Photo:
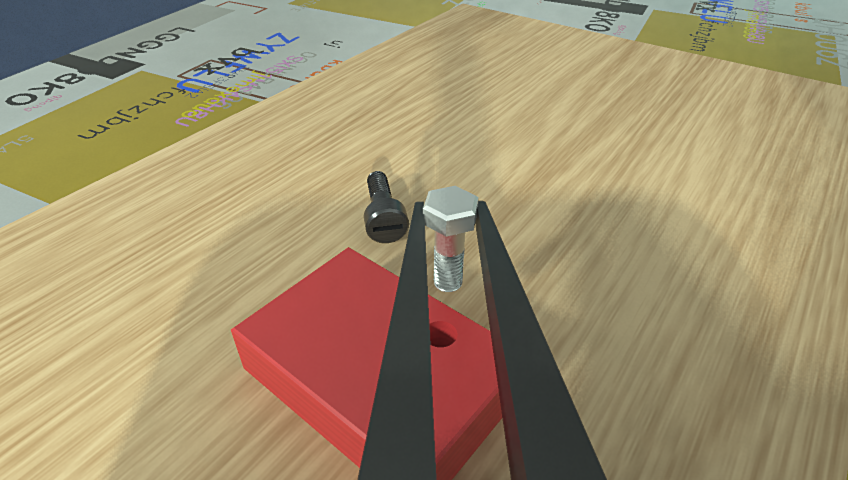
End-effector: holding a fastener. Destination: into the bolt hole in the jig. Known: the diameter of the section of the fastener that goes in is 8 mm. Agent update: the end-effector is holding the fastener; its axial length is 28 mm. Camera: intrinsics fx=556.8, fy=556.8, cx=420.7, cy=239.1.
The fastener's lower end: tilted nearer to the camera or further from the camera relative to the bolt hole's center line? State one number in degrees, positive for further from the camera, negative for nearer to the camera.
0

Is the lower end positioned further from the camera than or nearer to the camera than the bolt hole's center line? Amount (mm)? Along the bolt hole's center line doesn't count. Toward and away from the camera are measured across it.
further, 16 mm

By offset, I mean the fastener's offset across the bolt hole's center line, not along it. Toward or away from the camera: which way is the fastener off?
Away from the camera

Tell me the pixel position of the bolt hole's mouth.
(440, 333)

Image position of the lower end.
(448, 282)

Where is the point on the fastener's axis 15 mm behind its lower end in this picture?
(449, 240)

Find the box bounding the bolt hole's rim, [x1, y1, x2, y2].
[423, 321, 457, 347]

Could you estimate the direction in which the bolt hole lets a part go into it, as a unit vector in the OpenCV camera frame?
[0.00, 0.77, 0.64]

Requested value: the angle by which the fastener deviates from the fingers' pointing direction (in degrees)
90°

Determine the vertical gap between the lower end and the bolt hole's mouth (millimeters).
3 mm

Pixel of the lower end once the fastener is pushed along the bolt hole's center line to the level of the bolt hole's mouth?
(447, 290)

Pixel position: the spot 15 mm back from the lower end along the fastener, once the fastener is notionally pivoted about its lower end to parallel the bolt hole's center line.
(449, 240)
